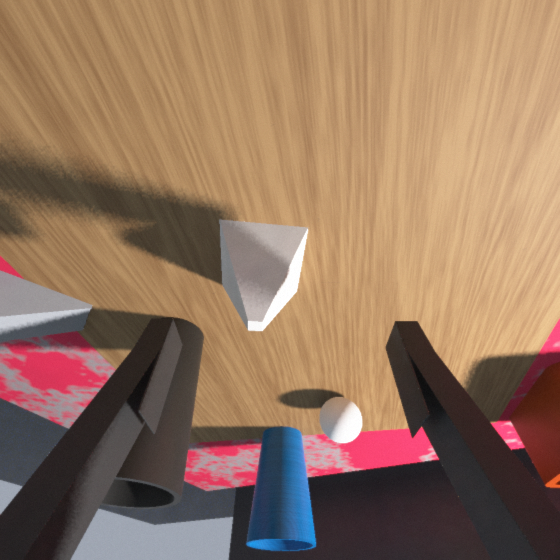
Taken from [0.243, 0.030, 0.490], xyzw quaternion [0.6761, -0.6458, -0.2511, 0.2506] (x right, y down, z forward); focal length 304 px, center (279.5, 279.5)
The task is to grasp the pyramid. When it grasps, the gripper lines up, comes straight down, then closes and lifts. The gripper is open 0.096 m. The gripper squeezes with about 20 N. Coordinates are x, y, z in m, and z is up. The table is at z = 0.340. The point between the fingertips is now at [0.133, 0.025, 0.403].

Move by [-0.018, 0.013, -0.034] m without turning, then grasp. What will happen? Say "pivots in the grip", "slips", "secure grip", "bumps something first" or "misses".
secure grip
